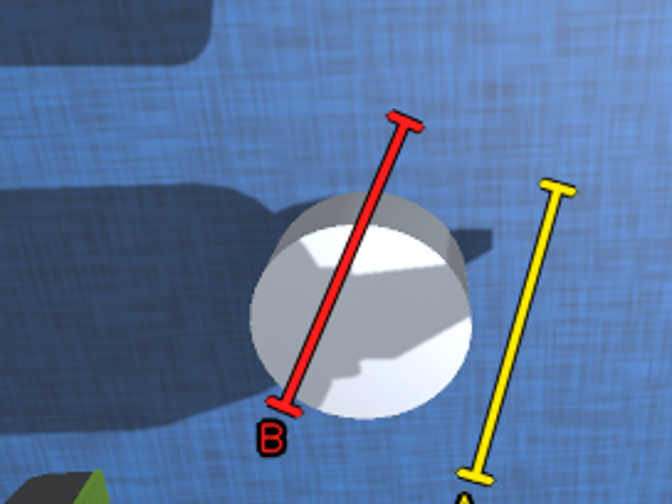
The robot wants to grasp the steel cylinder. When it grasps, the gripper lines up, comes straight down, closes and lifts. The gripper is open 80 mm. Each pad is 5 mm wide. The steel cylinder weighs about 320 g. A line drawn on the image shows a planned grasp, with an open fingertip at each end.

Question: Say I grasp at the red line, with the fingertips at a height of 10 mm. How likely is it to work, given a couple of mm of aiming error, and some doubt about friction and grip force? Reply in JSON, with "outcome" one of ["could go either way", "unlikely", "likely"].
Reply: {"outcome": "likely"}
